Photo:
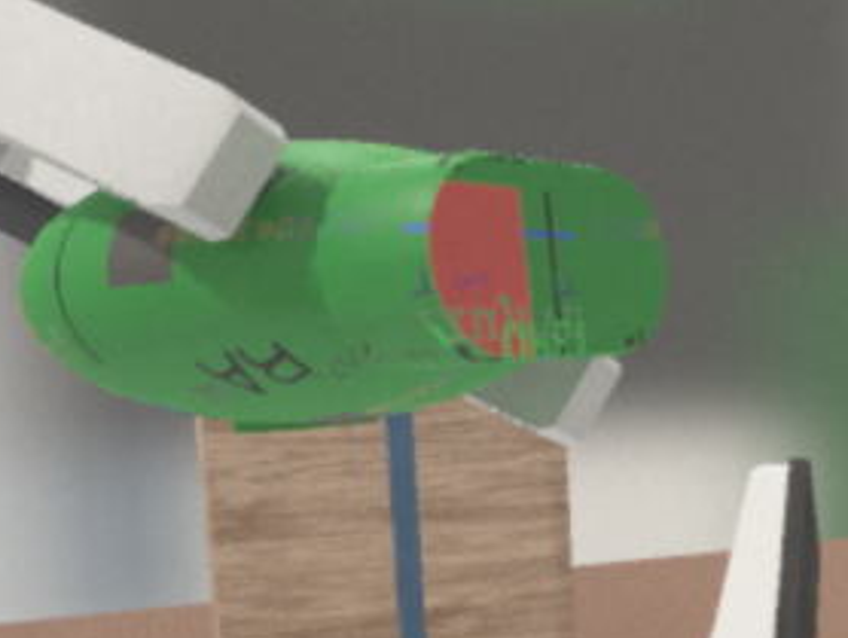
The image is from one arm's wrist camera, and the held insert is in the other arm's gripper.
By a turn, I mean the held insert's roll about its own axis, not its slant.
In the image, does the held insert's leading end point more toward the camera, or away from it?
Toward

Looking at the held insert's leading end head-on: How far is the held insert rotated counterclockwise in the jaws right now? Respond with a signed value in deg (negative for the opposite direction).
27

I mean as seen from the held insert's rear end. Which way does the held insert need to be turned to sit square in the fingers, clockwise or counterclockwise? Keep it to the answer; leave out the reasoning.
Counterclockwise

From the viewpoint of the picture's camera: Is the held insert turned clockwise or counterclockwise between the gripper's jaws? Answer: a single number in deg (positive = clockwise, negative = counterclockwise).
-27
